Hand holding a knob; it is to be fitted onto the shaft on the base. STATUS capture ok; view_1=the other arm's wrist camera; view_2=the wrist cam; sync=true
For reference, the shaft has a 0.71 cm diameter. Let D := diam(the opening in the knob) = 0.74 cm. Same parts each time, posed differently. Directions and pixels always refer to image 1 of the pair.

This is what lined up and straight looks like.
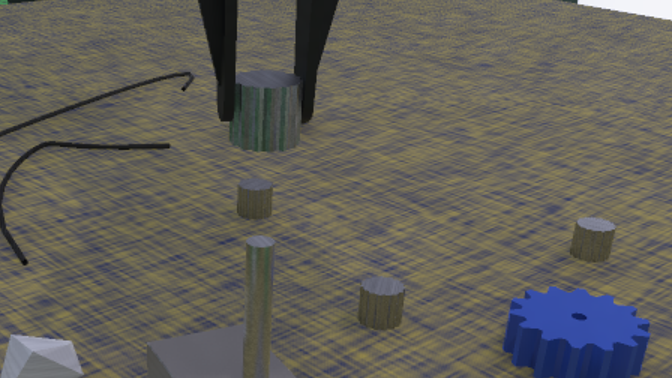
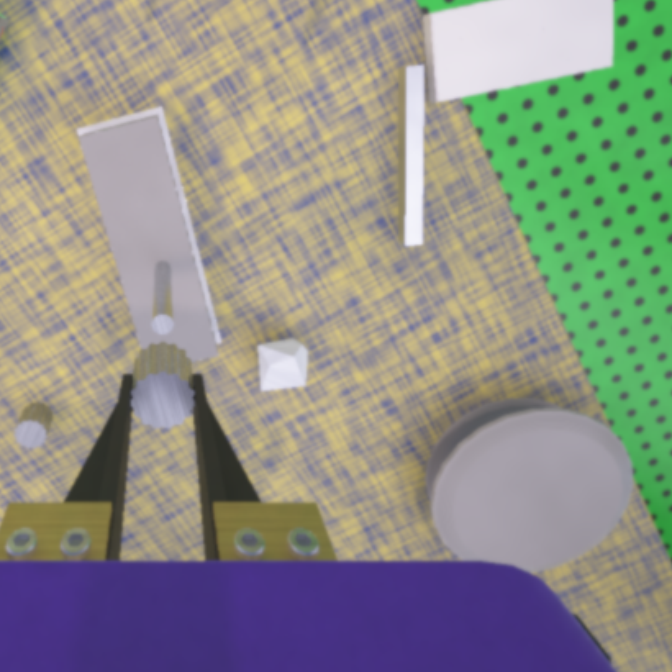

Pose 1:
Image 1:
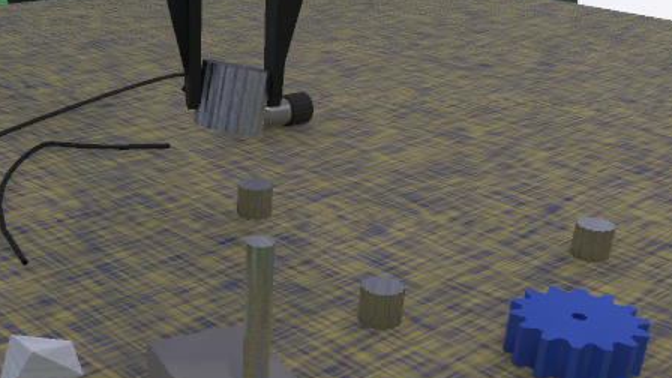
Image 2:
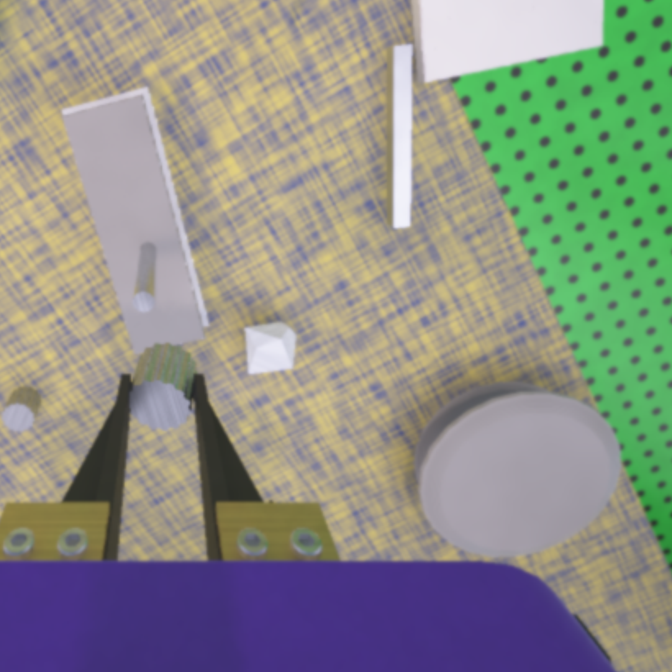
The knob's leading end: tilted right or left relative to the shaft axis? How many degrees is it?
9° left
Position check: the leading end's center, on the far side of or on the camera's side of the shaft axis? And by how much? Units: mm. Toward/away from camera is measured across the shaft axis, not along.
5 mm to the far side
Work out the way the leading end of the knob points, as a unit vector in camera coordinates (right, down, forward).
[-0.17, 0.93, 0.34]

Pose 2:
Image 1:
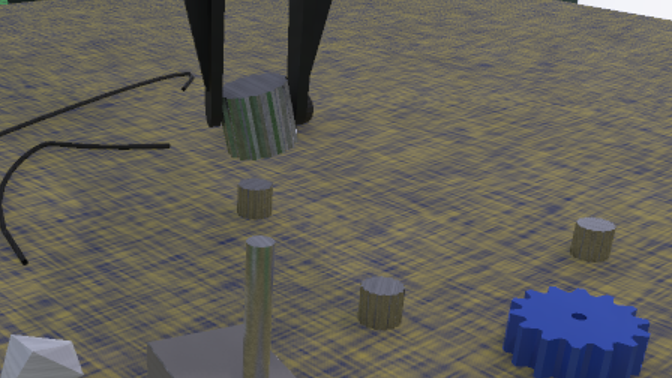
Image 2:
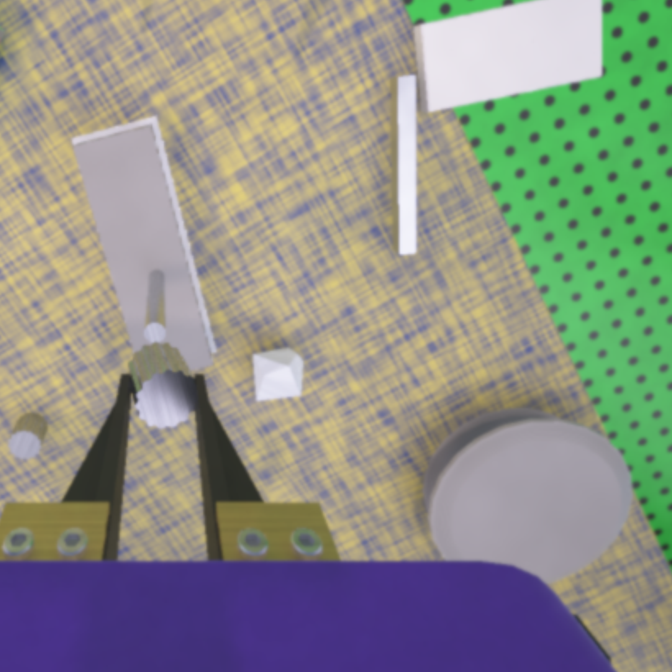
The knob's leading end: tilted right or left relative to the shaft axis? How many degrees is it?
13° right
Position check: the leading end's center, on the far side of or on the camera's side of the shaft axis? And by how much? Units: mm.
2 mm to the camera's side
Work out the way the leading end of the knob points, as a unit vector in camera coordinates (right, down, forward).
[0.20, 0.83, 0.52]

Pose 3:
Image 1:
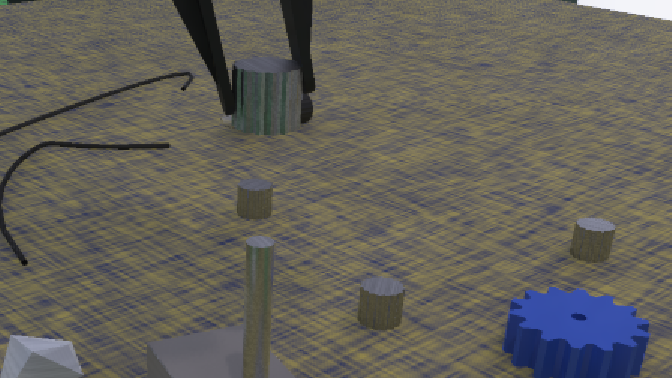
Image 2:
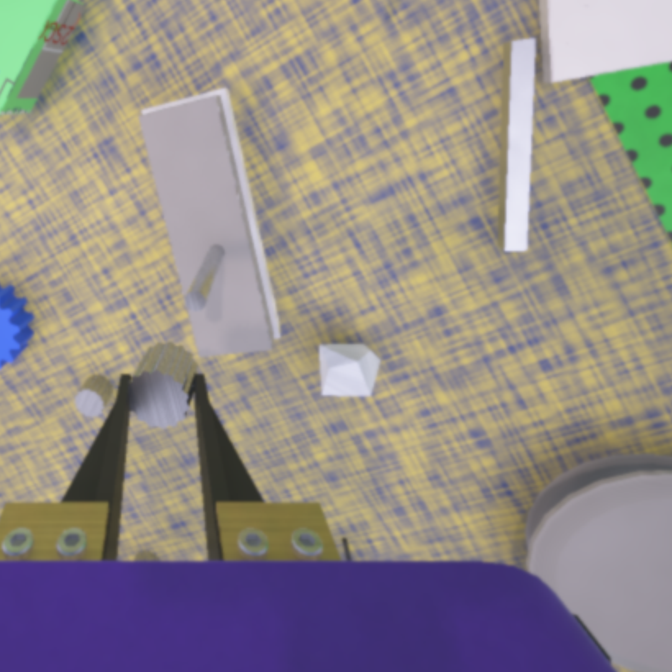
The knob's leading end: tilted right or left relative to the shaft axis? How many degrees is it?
0°
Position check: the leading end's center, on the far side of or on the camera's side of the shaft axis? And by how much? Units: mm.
9 mm to the far side
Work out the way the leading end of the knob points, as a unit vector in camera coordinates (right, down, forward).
[-0.02, 0.87, 0.50]

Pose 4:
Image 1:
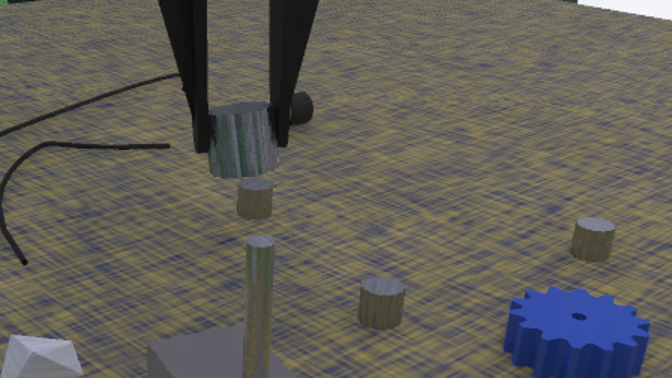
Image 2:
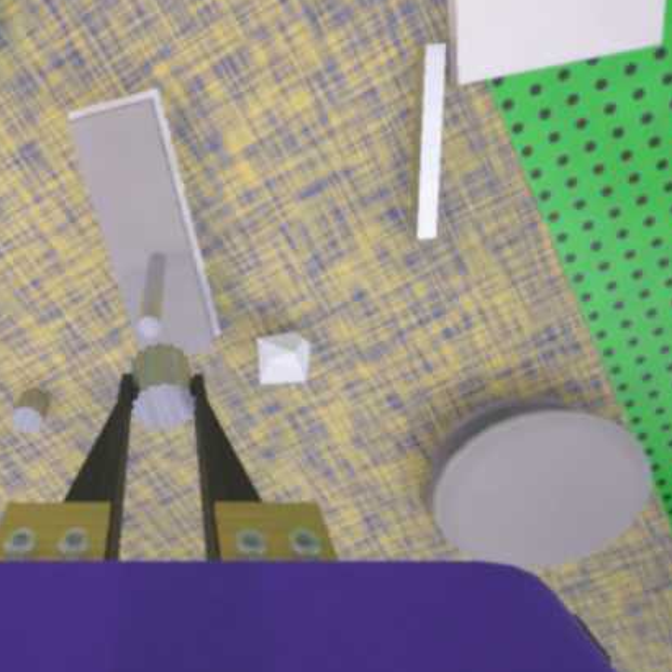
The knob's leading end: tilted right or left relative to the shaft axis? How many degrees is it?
8° right
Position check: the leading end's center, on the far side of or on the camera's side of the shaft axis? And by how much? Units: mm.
0 mm
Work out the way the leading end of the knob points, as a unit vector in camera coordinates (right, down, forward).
[0.12, 0.91, 0.39]
